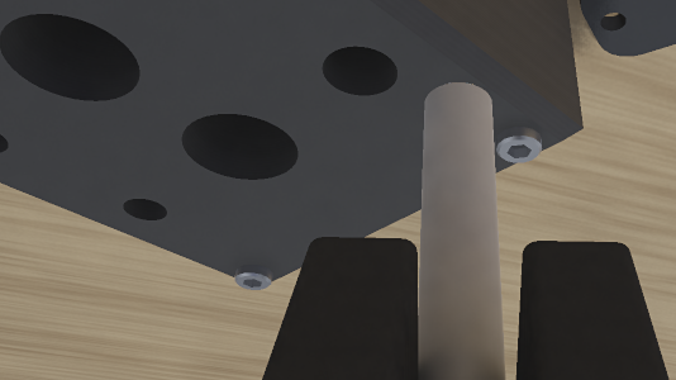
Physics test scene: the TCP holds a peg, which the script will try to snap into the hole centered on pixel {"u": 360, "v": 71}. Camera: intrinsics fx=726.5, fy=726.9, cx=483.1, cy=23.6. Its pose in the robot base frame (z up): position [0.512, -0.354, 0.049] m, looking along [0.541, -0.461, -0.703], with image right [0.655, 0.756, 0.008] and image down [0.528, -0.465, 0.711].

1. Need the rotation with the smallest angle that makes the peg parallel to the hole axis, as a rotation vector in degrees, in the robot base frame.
[1, -1, 0]
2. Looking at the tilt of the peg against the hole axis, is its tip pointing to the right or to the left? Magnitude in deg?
left, 1 degree
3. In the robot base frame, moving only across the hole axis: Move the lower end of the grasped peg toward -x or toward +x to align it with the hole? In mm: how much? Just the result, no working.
-x, 5.5 mm
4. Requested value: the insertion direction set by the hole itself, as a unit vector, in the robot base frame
[0.00, 0.00, -1.00]
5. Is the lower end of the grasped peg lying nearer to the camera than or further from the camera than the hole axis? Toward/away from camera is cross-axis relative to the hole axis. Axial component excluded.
nearer
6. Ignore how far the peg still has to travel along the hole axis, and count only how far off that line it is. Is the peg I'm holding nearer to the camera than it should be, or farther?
It's nearer than it should be.
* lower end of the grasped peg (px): (458, 100)
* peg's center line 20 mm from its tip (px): (460, 304)
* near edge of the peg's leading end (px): (461, 82)
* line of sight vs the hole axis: 50 degrees
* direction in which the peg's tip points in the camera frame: [-0.03, -0.71, 0.70]
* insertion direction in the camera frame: [-0.01, -0.71, 0.70]
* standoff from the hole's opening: 5.2 mm
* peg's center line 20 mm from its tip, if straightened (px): (454, 303)
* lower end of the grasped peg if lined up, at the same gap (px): (354, 111)
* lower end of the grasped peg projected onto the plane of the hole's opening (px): (459, 60)
